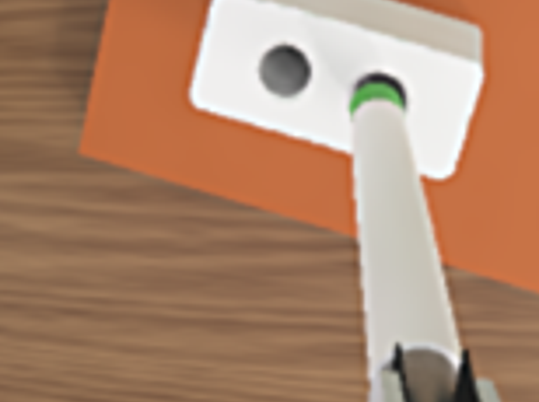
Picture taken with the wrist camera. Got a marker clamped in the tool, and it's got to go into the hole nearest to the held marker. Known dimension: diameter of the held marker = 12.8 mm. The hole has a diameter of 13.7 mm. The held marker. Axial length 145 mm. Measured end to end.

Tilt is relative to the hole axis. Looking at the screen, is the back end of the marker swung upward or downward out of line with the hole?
downward
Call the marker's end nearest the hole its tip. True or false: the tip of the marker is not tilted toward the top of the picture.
False
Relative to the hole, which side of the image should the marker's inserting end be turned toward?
Right
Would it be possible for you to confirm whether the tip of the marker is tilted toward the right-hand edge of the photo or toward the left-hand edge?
It is tilted toward the left-hand edge.
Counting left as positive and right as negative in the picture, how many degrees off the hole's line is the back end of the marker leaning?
-8.1°
